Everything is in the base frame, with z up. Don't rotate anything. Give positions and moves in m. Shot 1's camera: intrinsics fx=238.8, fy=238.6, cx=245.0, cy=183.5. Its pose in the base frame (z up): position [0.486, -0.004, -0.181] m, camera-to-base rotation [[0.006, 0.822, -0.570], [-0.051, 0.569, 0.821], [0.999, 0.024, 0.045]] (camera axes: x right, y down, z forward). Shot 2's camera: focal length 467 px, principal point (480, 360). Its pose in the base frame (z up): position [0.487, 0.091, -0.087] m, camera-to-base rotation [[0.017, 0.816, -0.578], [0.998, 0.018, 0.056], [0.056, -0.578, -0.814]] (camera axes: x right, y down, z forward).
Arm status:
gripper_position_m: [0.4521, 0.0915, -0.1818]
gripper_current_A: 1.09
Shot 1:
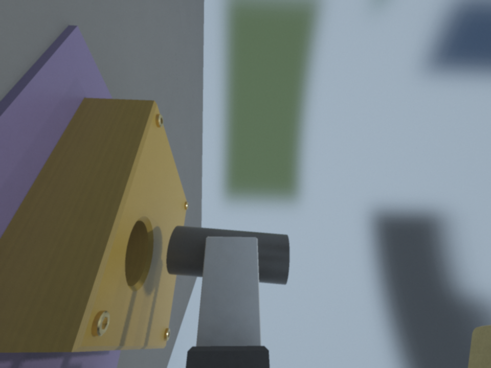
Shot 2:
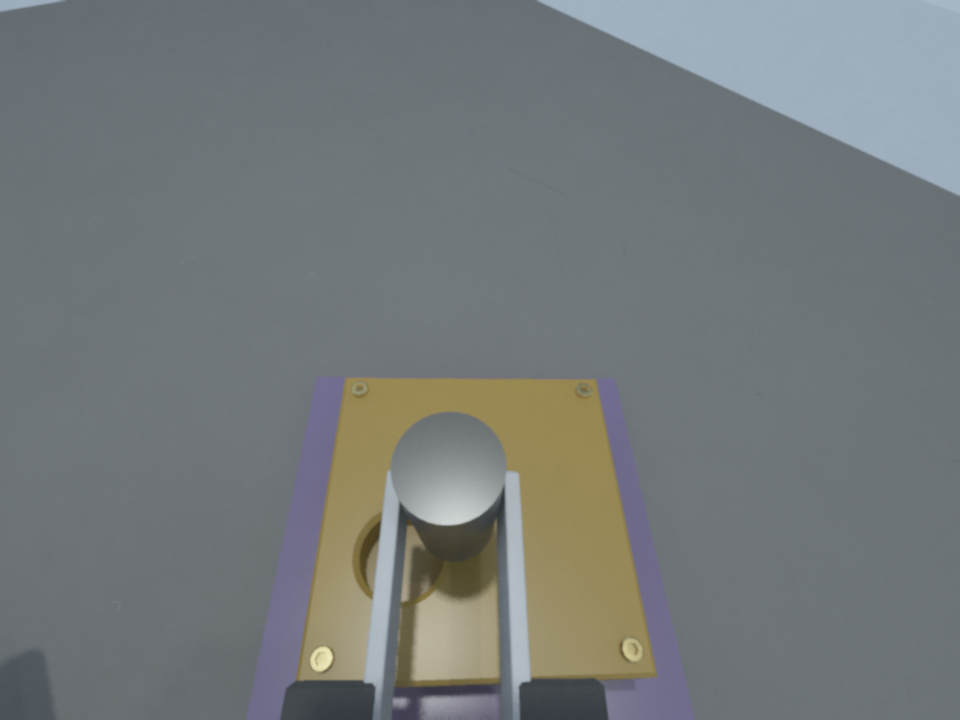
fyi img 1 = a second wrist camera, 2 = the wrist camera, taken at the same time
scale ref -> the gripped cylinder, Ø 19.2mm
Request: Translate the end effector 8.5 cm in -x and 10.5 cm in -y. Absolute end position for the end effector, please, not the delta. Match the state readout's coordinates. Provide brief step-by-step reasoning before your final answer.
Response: Now at [0.4521, 0.0915, -0.1818]
Move by [-0.0850, -0.1050, 0.0000]
x: 0.4521 - 0.0850 = 0.3671
y: 0.0915 - 0.1050 = -0.0135
z: -0.1818 + 0.0000 = -0.1818
Answer: [0.3671, -0.0135, -0.1818]
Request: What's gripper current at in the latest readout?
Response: 1.09 A
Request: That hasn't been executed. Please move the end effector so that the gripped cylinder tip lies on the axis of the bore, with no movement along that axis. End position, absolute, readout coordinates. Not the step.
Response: [0.4580, 0.0780, -0.1818]
